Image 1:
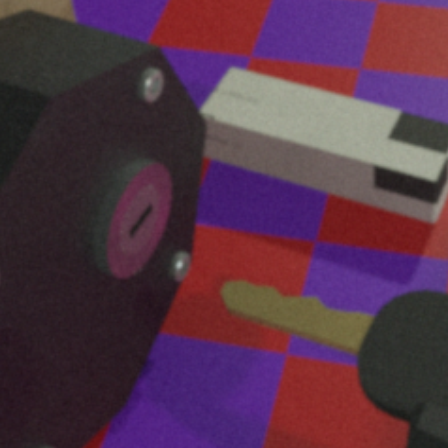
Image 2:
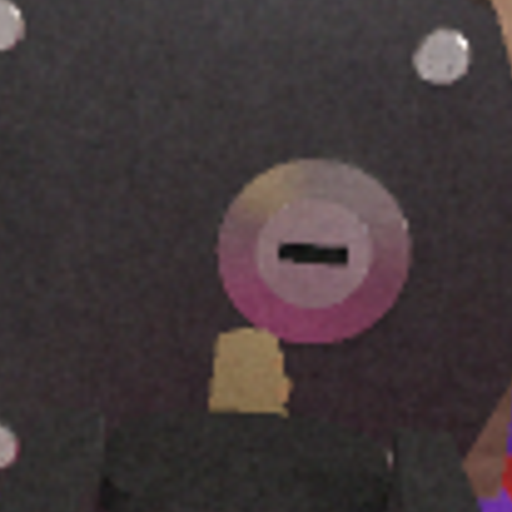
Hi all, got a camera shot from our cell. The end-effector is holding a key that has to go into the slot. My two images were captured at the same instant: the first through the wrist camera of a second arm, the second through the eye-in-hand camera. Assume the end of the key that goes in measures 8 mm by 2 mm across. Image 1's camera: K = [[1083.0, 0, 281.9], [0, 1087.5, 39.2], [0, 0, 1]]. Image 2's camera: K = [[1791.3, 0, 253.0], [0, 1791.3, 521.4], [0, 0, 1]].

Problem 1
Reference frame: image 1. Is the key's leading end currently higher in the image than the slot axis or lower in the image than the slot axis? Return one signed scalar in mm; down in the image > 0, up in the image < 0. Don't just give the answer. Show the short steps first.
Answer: Tip at [224, 290], slot at [140, 220]
Gap along the axis ≈ 22.2 mm
Pushed straight in, it lands at [125, 253]
Its miss has a component of 36.1 px down in the image
Scale that way ≈ 5.2 px/mm
Offset = 36.1 / 5.2 = 6.9 mm
=> +6.9

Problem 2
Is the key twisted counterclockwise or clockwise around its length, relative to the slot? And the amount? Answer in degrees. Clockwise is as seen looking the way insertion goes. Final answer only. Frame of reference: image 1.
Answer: Counterclockwise, 1 degree

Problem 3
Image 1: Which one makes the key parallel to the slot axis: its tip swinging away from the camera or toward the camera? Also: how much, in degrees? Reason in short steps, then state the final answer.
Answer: Tip at [224, 290]
30 mm back along its center line: [371, 337]
If it were straight, that would be at [372, 345]
The difference has a component of 2.4 px toward the camera
At about 1.23 px/mm, that's 2.4 / 1.23 = 2.0 mm
Its back end leans asin(2.0 / 30) = 4° that way, so its tip points away from the camera
=> Toward, 4 degrees

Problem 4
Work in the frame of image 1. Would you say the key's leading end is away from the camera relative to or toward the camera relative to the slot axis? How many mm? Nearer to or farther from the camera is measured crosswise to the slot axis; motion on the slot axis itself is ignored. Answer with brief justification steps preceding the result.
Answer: Image 1: tip at [224, 290], slot at [140, 220]
Image 2: tip at [254, 337], slot at [313, 254]
Let g be the gap along the axis, d the offset away from image 1's camera, and s the offset downward in image 1
s ≈ 6.9 mm
In image 1 it looks 19.3 mm out along the axis: 0.9 g + 0.43 d - 0.01 s = 19.3
In image 2 it looks 9.1 mm out along the axis: 0.32 g + 0.83 d + 0.45 s = 9.1
Solving: g = 22.2 mm, d = -1.3 mm
=> Toward, 1.3 mm

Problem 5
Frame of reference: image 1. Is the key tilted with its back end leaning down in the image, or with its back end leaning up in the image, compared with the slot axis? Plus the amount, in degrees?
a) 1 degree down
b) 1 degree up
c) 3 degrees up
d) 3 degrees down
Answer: c

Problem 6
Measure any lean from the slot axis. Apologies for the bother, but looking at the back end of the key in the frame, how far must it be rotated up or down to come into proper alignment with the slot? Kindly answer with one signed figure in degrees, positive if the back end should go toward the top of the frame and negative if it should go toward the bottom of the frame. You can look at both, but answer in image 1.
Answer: -3°
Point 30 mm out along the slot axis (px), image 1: [275, 268]
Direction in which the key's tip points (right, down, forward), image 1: [-0.89, -0.18, 0.42]
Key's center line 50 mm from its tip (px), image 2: [243, 508]
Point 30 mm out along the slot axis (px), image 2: [315, 345]
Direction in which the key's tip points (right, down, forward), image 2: [0.02, -0.39, 0.92]
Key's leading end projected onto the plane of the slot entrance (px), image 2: [258, 271]
